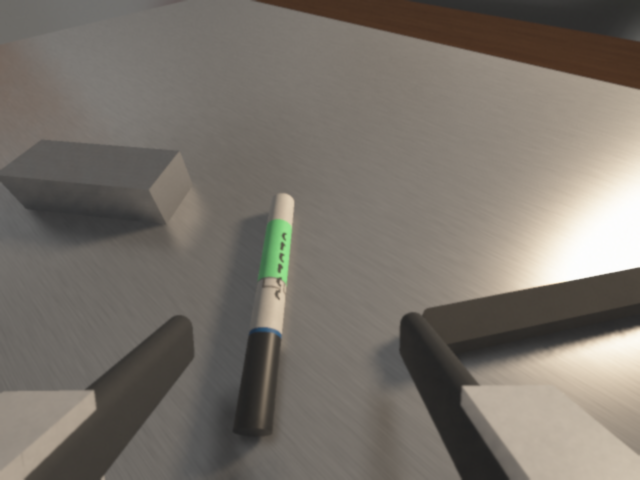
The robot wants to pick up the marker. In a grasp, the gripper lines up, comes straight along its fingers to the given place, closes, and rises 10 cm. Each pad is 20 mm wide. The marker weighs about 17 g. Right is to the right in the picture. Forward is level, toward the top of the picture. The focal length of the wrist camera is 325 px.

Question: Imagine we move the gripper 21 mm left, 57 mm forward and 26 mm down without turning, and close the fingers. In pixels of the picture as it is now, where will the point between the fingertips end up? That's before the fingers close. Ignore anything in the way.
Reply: (267, 261)

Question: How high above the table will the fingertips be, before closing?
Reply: 14 mm

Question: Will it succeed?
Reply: Yes

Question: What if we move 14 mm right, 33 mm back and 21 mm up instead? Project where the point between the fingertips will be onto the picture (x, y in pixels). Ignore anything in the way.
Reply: (338, 416)

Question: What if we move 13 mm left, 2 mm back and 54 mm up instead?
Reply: (233, 250)

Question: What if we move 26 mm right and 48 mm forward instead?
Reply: (356, 242)
